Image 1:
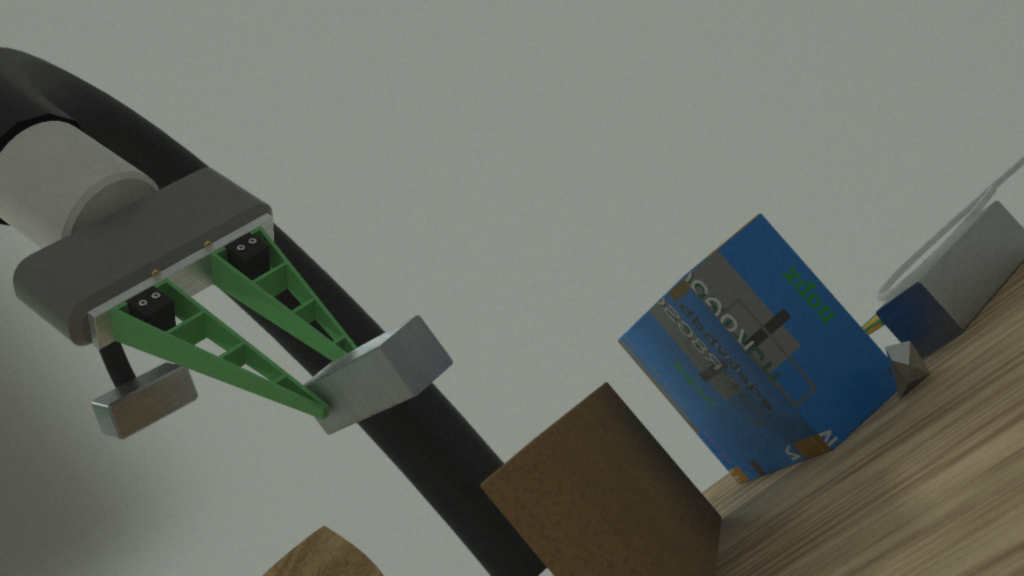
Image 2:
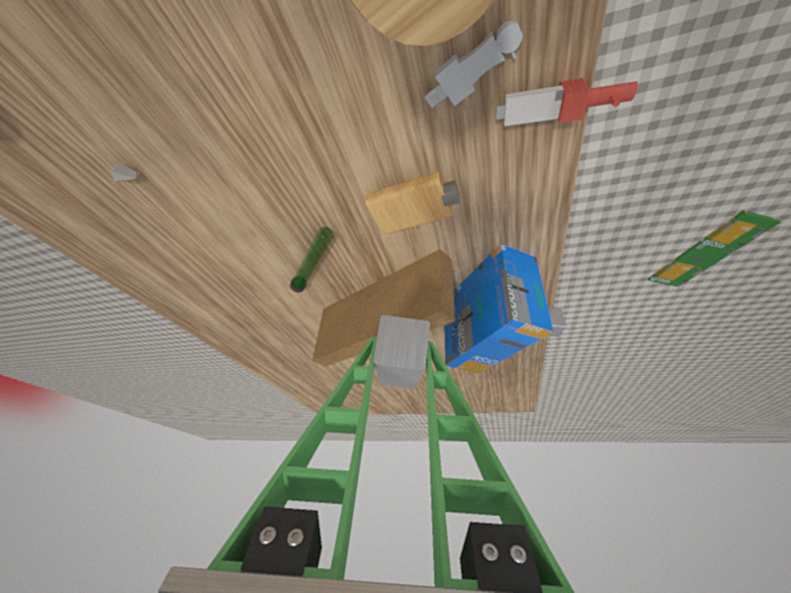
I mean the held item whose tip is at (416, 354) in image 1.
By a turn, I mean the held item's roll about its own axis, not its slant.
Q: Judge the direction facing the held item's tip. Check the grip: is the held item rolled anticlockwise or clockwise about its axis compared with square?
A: anticlockwise
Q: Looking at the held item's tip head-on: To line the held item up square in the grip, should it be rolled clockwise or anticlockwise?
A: clockwise
